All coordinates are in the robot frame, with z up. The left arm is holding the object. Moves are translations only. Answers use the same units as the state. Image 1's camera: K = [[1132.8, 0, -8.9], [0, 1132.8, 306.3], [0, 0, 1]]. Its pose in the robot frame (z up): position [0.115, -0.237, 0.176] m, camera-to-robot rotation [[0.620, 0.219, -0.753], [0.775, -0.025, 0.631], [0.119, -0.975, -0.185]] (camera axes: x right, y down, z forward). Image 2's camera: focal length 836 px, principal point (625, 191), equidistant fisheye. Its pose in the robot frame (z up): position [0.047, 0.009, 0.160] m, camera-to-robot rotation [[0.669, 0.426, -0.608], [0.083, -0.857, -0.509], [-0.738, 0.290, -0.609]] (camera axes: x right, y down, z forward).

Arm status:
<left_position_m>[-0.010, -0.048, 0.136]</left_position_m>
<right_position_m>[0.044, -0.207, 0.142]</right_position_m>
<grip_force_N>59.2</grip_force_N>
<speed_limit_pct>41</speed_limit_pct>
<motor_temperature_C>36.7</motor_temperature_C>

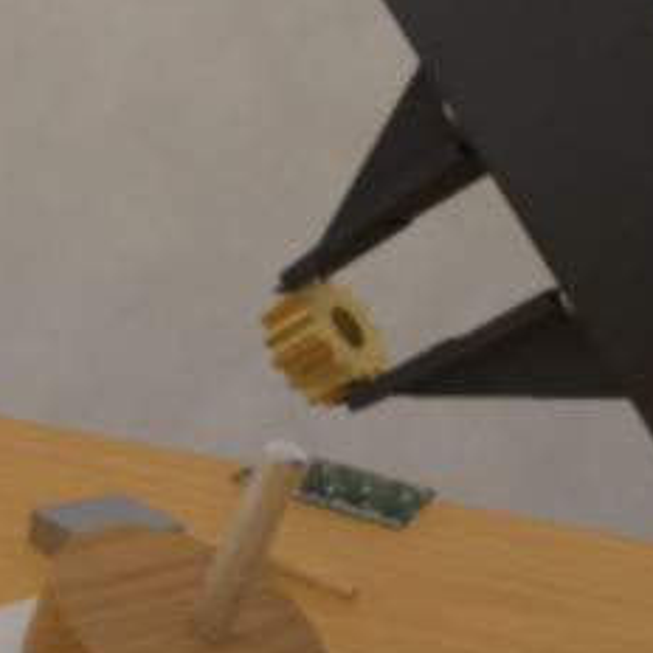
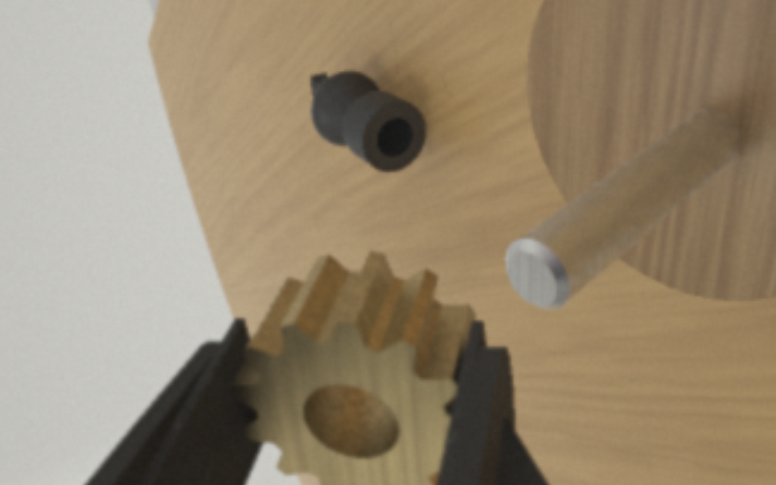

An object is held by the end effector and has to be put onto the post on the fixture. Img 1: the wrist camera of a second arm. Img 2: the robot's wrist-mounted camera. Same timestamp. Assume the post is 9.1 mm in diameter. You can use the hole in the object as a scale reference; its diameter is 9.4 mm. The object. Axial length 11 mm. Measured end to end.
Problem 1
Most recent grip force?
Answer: 59.2 N

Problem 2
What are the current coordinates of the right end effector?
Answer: [0.044, -0.207, 0.142]

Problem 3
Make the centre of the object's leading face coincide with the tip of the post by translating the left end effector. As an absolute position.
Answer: [-0.009, -0.047, 0.117]
